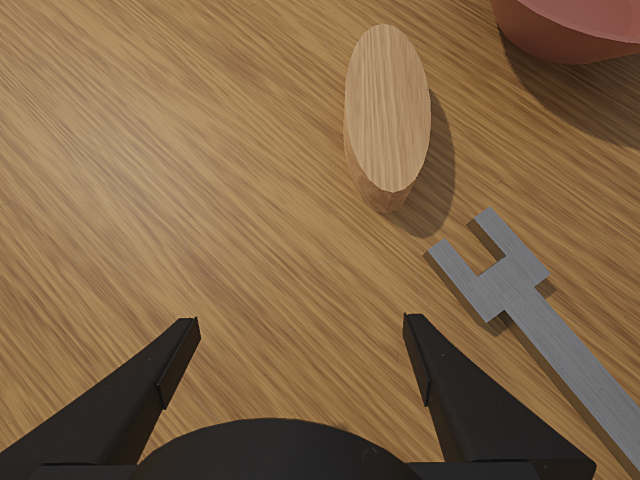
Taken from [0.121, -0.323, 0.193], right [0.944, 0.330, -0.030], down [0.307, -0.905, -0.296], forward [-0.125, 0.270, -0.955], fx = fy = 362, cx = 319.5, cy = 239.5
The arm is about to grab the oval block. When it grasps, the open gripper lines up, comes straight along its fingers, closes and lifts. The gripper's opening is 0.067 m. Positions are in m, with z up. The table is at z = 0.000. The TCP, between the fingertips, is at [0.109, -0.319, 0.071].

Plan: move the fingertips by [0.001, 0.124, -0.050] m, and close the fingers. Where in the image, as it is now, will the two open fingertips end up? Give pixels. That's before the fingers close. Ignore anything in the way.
[326, 118] and [448, 114]

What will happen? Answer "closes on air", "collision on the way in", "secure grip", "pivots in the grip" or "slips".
secure grip
